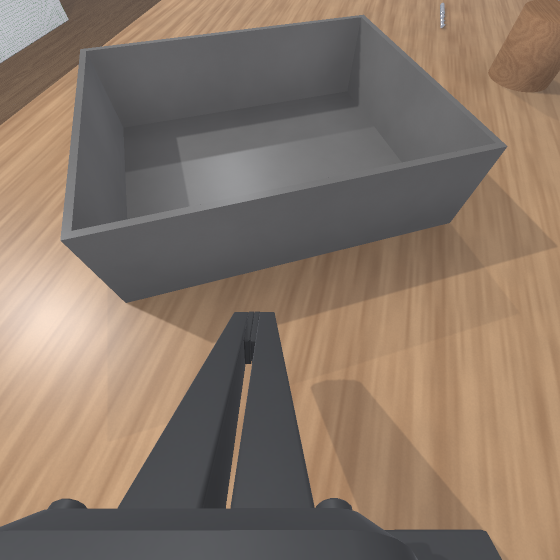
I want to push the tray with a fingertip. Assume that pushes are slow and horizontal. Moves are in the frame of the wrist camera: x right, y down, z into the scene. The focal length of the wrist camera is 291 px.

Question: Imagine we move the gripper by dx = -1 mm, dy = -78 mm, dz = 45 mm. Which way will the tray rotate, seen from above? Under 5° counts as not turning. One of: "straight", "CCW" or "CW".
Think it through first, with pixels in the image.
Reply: The push goes from [254, 322] to [259, 174].
In the image, it goes mostly up.
The center of mass is at [264, 148]. Projected to the push's height, it's at [263, 121].
The push's line passes through the center of mass.
Pushing up, through the center of mass, slides it with almost no turn.
Answer: straight

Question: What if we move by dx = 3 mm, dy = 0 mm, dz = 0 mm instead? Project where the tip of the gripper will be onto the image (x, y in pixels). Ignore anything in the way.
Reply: [262, 322]

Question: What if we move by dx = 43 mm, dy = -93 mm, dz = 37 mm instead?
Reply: [340, 139]
